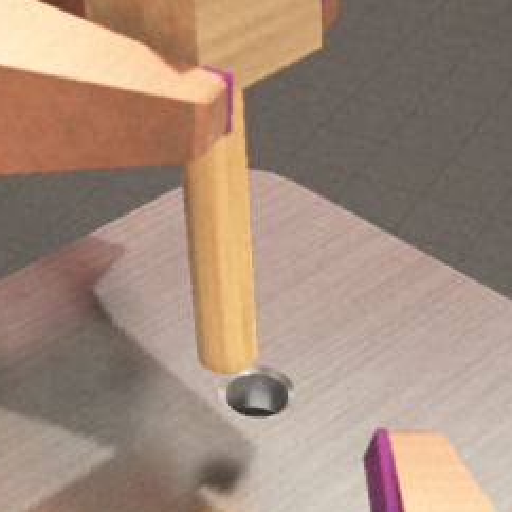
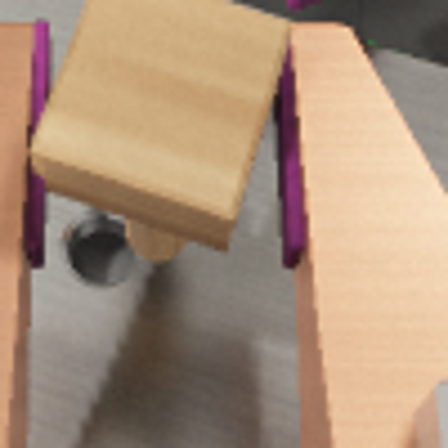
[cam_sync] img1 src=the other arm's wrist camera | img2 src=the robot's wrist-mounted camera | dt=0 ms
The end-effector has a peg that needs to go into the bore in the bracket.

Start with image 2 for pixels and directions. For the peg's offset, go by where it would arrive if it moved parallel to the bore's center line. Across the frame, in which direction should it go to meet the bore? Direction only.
left

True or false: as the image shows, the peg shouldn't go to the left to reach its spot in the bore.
False

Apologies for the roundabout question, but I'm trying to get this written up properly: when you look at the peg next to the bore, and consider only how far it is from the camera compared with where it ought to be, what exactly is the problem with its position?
It's too close to the camera

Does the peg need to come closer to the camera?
No.

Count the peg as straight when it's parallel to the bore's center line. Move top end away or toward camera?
away

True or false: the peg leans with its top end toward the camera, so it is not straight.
True
